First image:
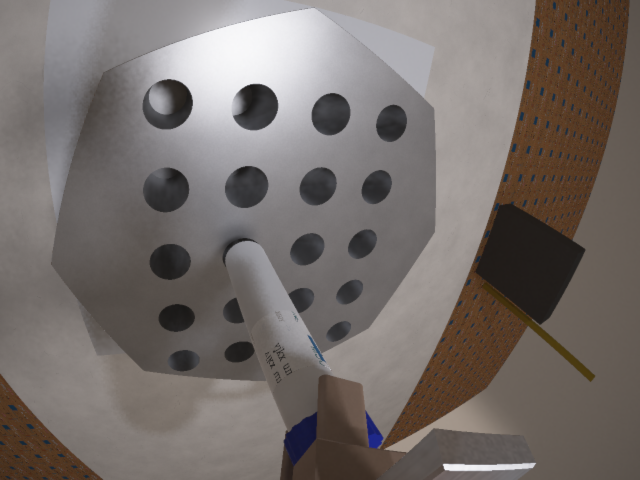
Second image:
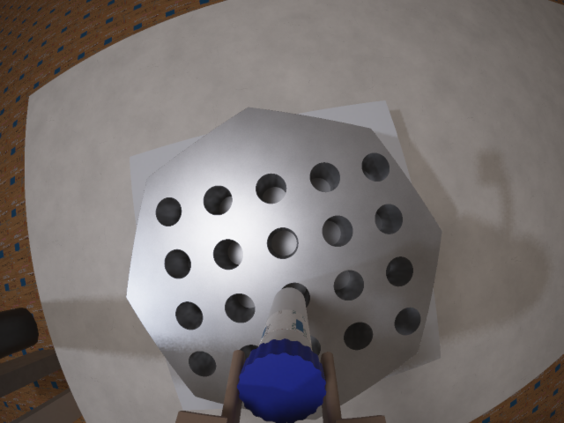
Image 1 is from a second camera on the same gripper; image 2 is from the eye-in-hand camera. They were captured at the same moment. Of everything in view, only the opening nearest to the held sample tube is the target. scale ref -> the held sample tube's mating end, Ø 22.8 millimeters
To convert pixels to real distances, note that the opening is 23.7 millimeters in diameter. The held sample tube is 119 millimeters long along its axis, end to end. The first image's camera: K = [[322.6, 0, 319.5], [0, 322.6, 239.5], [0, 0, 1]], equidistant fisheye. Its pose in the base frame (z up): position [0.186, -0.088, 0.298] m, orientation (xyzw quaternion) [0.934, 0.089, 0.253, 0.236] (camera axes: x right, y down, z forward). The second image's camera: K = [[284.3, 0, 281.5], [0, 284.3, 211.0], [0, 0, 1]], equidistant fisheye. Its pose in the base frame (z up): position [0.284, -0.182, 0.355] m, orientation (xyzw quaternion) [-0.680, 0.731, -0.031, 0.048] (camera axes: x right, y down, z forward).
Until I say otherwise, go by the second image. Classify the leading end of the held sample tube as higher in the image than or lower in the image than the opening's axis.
lower
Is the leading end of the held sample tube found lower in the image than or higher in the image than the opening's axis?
lower
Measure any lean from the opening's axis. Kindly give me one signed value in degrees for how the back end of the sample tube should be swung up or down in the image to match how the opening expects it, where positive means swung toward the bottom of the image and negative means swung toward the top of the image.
-2°
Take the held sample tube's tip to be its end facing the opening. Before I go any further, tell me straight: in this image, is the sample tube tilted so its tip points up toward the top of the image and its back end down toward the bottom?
Yes
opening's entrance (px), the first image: (242,255)
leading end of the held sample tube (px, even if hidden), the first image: (245,258)
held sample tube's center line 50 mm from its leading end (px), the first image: (270,317)
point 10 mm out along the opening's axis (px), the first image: (246,265)
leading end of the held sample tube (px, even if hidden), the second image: (289,302)
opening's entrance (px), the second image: (294,298)
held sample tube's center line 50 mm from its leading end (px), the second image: (287,324)
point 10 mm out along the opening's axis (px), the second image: (294,300)
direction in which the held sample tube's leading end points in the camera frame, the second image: [0.04, 0.07, 1.00]
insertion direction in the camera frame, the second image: [0.03, 0.11, 0.99]
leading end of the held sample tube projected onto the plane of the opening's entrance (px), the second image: (289,300)
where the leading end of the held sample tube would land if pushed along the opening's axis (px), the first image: (241,250)
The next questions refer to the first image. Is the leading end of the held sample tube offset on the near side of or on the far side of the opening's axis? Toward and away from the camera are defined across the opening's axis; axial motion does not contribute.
near side
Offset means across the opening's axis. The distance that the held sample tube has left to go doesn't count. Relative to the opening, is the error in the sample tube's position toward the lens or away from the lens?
Toward the lens
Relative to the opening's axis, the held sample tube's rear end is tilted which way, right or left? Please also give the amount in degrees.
left, 1°
